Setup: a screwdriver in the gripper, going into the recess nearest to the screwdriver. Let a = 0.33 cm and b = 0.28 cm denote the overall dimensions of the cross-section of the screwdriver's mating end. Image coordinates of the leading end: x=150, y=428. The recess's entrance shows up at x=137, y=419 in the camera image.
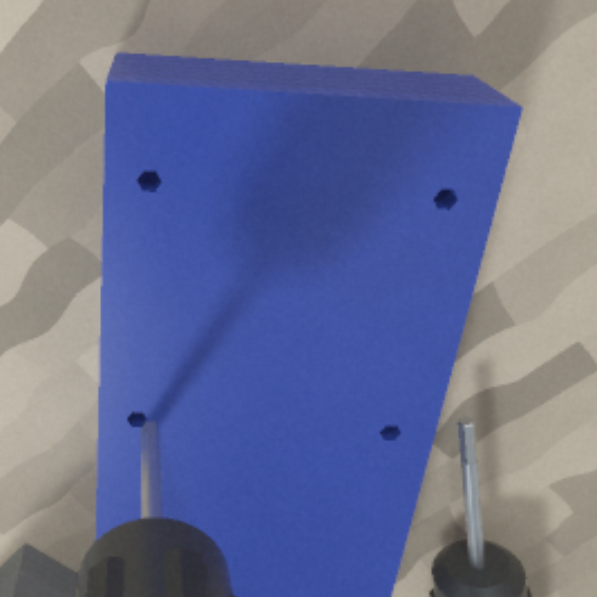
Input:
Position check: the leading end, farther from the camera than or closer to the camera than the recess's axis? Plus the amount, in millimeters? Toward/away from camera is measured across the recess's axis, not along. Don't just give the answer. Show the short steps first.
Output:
Leading end at x=150, y=428, recess at x=137, y=419
Gap along the axis ≈ 0.4 mm
Pushed straight in, it lands at x=150, y=426
Its miss has a component of 6.1 px farther from the camera
Scale that way ≈ 4.51 px/mm
Offset = 6.1 / 4.51 = 1.4 mm
=> Farther, 1.4 mm
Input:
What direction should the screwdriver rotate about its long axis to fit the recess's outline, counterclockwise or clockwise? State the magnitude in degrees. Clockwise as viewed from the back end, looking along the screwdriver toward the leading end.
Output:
Hard to tell from this view: probably between 12° clockwise and 24° counterclockwise. I'd look again from closer, or from another side.
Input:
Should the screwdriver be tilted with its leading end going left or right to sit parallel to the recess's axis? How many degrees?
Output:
Right, 2°
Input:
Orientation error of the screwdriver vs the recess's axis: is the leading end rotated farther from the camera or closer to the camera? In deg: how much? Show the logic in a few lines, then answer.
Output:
If it were straight, the screwdriver would be seen about 38° from end-on
It's seen about 27° from end-on
Its back end leans 38 - 27 = 11° closer to the camera, so its leading end points farther from the camera
=> Farther, 11°
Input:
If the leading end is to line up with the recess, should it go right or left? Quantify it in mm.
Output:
Left, 2.4 mm
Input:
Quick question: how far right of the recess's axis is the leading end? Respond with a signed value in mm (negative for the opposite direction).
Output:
2.4
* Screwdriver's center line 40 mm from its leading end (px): x=153, y=571
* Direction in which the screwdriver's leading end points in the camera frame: [-0.04, -0.29, 0.96]
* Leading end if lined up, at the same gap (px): x=137, y=421
